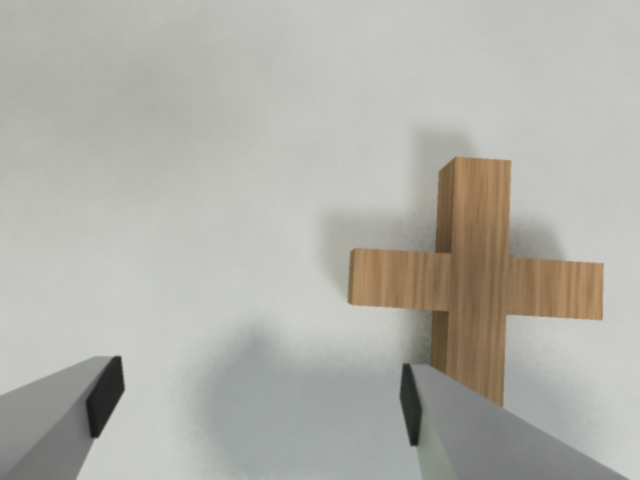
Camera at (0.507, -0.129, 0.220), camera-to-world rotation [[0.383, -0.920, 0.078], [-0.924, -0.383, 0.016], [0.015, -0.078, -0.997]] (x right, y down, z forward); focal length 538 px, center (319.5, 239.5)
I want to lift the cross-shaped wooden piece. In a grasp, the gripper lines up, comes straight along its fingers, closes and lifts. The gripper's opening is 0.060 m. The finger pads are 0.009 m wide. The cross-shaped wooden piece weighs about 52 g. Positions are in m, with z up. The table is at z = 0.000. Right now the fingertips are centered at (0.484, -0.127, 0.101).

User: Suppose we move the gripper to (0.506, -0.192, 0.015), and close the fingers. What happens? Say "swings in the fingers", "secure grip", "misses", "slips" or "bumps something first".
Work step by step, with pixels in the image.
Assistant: Open fingertips: (387, 345) and (545, 349)
Their height above the table: 0.015 m
Way in: clear.
The fingers overlap it by 0.014 m from their tips.
Width at the pads: 0.020 m
Once gripped, the pads press on it head-on.
Weight: about 52 g
Center of mass: (468, 283)
The pads can hold that.
Answer: secure grip

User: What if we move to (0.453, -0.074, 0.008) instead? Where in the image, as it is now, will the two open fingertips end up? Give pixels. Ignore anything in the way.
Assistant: (48, 353) and (205, 357)

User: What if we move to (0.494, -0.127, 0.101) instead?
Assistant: (142, 329) and (417, 337)
